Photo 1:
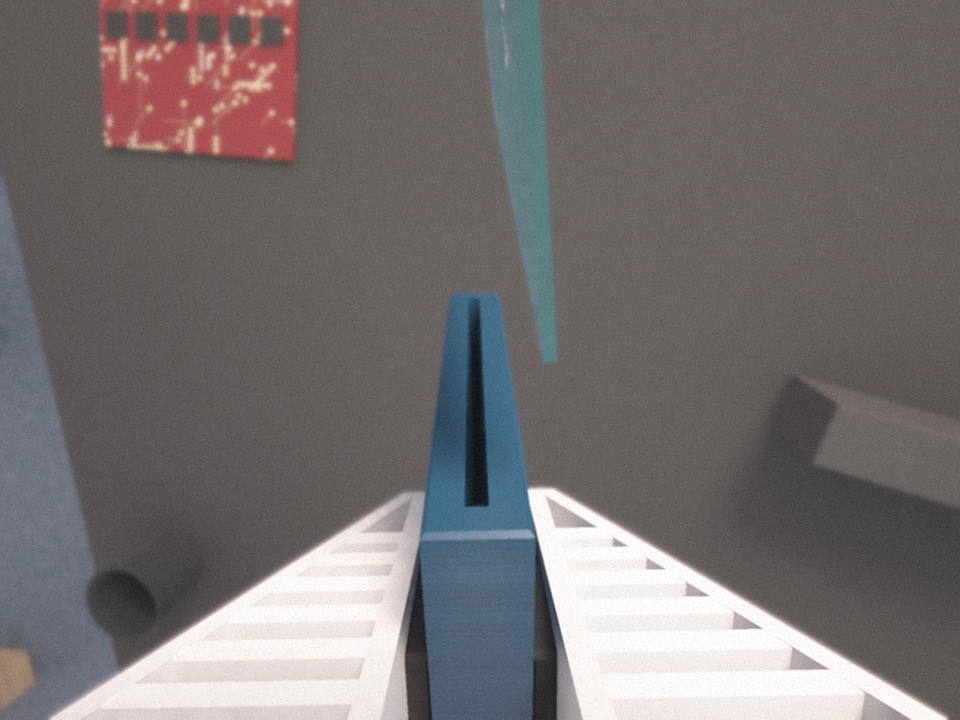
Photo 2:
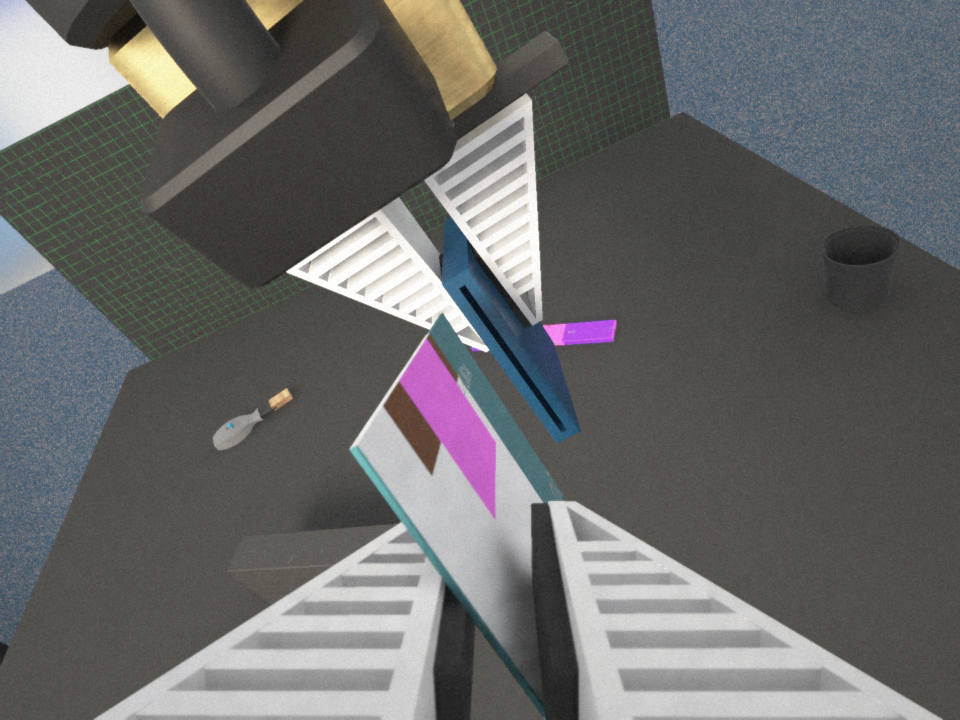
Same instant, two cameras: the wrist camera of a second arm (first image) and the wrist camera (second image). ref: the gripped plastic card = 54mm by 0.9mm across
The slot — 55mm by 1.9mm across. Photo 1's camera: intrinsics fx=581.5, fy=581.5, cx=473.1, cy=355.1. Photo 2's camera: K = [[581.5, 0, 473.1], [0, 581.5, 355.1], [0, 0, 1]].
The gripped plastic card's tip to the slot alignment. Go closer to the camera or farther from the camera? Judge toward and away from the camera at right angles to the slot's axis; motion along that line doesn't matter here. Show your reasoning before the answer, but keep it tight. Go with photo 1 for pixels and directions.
Photo 1: tip at (514, 193), slot at (474, 364)
Photo 2: tip at (502, 406), slot at (516, 364)
Let g be the gap along the axis, d the offset away from photo 1's camera, and s the offset to the right in photo 1
s ≈ 4.5 mm
In photo 1 it looks 17.1 mm out along the axis: 0.92 g + 0.39 d - 0.01 s = 17.1
In photo 2 it looks 9.4 mm out along the axis: 0.52 g + 0.8 d + 0.29 s = 9.4
Solving: g = 19.8 mm, d = -2.8 mm
So: farther
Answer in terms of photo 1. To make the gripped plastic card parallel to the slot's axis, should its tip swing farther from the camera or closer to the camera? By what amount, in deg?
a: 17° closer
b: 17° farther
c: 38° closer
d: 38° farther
a
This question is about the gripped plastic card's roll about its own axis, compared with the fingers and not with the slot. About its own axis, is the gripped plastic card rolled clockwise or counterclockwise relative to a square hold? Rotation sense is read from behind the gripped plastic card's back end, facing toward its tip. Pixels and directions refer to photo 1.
counterclockwise
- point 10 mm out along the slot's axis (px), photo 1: (472, 281)
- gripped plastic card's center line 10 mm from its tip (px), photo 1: (504, 88)
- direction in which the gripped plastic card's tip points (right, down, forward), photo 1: [0.13, 0.77, 0.63]
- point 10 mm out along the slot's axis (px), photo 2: (520, 384)
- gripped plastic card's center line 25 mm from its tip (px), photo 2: (503, 443)
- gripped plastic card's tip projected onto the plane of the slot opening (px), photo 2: (497, 364)
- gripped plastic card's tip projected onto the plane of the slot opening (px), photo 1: (513, 373)
